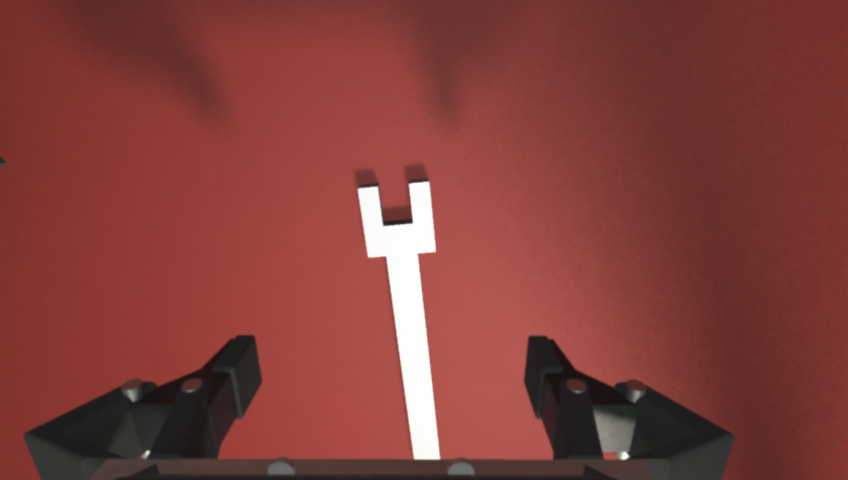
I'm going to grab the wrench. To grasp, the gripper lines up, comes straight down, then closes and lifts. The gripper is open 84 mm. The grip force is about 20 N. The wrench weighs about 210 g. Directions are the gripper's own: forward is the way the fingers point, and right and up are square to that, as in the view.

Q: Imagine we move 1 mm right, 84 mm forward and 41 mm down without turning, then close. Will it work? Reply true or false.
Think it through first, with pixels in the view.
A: Open fingertips: (329, 328) and (486, 328)
Their height above the table: 5 mm
Way in: clear.
The fingers overlap it by 4 mm from their tips.
Width at the pads: 16 mm
Once gripped, the pads press on it head-on.
Weight: about 210 g
Center of mass: (412, 331), 3 mm horizontally from the middle of where it's gripped
The pads can hold that.
Answer: true

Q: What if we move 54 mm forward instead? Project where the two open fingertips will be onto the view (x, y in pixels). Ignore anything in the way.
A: (304, 283) and (497, 284)

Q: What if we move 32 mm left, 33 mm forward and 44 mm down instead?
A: (227, 399) and (425, 399)

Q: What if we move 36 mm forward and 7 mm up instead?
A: (290, 288) and (506, 288)

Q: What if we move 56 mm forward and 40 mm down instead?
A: (314, 358) and (491, 358)
